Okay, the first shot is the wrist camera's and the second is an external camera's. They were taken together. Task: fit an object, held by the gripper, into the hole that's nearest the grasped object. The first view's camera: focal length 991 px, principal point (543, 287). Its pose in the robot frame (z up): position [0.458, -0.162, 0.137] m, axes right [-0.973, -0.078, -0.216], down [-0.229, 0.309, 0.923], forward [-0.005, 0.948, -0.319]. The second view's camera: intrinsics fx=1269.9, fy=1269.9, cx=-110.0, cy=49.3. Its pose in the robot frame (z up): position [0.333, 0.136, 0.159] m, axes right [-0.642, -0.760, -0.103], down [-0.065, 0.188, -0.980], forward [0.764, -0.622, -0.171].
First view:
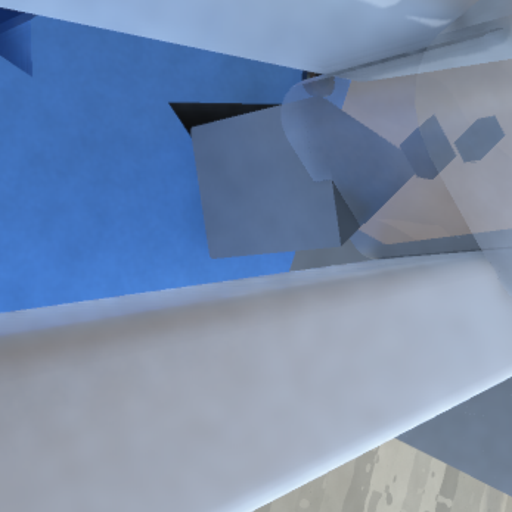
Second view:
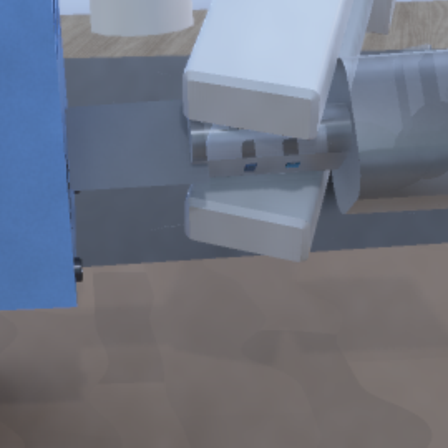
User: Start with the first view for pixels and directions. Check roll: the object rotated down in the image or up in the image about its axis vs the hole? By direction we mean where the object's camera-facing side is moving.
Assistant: Up

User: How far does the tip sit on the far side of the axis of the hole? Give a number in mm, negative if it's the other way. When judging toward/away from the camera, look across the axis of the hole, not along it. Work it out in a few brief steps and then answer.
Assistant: The first view: tip at (231, 191), hole at (232, 141)
The second view: tip at (68, 154), hole at (68, 183)
Let g be the gap along the axis, d the offset away from the first view's camera, and s the offset downward in the first view
s ≈ 6.3 mm
In the first view it looks -1.9 mm out along the axis: 0.57 g + 0.82 d - 0.03 s = -1.9
In the second view it looks 0.4 mm out along the axis: 1.0 g - 0.01 d - 0.02 s = 0.4
Solving: g = 0.5 mm, d = -2.4 mm
Answer: -2.4
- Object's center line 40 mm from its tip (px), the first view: (453, 154)
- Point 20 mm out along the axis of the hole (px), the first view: (331, 119)
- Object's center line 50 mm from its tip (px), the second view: (333, 137)
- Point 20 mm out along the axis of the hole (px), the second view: (171, 177)
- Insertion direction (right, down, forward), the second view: [-0.99, 0.08, 0.15]
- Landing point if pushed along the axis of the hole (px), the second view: (65, 154)
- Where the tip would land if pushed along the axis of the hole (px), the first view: (229, 191)
